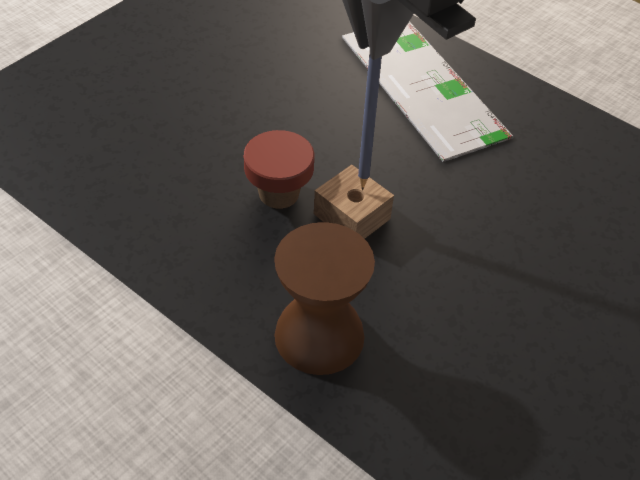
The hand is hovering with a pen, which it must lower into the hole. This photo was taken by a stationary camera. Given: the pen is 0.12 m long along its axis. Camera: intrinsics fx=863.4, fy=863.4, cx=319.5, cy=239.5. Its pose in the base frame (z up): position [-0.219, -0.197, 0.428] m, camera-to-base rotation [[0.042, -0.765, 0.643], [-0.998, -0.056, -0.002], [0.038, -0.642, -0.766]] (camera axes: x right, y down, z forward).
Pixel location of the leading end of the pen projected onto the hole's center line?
(356, 193)
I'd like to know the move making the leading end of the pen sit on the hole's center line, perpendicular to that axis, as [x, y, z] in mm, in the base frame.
[-3.3, 4.0, 0.0]
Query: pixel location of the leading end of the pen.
(362, 190)
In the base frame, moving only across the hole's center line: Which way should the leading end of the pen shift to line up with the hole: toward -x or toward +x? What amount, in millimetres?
-x, 3.3 mm
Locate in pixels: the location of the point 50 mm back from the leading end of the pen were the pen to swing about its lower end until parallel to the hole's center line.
(368, 132)
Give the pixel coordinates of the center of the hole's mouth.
(356, 195)
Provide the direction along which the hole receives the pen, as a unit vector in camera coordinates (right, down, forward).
[-0.04, 0.64, 0.77]
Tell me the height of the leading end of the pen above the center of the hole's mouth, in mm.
2.1 mm
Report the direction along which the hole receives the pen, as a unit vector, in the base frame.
[0.00, 0.00, -1.00]
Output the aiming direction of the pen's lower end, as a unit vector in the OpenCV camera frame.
[-0.05, 0.76, 0.65]
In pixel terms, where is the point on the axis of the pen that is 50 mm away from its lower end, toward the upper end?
(368, 124)
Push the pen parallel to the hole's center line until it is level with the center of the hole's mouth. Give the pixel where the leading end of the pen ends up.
(362, 192)
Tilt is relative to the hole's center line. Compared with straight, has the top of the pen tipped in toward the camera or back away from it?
It has tipped 10 degrees back away from the camera.
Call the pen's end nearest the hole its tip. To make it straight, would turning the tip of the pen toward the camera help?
No
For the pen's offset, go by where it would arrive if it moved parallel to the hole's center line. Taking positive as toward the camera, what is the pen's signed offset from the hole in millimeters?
-3.5 mm
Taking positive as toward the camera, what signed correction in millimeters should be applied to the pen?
+3.5 mm
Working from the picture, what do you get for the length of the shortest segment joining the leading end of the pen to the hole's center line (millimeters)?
5.2 mm
